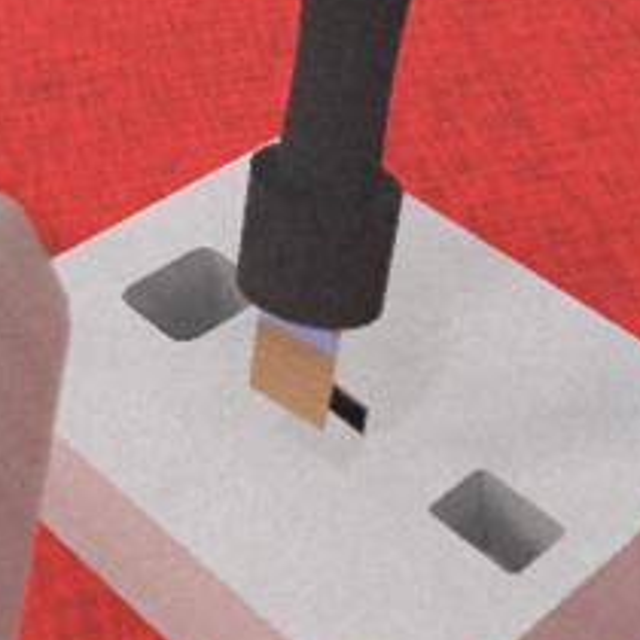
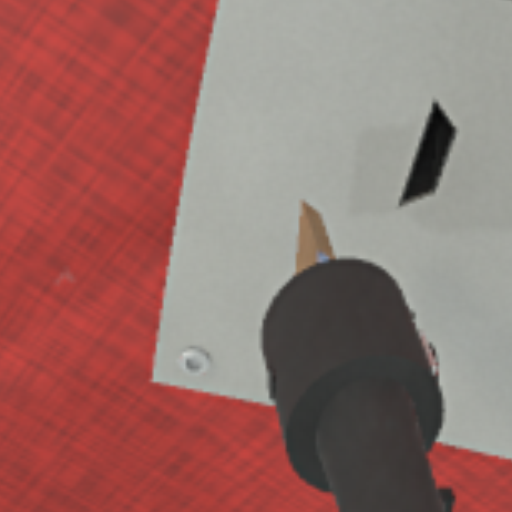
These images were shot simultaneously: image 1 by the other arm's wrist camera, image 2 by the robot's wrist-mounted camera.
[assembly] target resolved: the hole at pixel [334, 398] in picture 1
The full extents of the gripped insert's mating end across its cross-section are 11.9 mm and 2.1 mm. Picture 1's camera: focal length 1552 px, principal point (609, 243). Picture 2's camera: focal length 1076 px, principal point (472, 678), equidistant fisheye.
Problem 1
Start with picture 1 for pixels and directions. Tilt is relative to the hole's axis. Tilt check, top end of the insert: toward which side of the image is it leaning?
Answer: Right

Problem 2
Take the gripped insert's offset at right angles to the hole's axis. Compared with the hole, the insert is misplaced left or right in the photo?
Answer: Left

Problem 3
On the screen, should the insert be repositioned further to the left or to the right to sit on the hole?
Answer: It should be repositioned further to the right.

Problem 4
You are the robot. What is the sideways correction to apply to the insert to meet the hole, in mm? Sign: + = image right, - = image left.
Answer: +5 mm

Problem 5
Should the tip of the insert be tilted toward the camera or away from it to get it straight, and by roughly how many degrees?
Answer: Away from the camera, 10°

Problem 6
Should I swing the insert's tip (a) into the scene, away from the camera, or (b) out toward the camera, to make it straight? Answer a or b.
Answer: a

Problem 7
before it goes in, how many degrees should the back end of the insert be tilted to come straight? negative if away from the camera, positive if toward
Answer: +10°

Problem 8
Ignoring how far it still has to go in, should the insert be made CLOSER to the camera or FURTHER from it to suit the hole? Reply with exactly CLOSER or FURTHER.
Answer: FURTHER

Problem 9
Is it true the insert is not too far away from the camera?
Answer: Yes

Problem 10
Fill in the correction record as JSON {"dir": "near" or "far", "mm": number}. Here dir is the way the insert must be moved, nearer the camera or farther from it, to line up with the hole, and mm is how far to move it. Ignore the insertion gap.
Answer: {"dir": "far", "mm": 13}

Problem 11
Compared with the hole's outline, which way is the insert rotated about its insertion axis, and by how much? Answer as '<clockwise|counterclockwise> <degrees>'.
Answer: counterclockwise 8

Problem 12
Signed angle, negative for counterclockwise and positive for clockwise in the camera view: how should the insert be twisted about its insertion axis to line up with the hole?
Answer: 8°

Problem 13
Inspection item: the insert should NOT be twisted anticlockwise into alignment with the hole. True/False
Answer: True
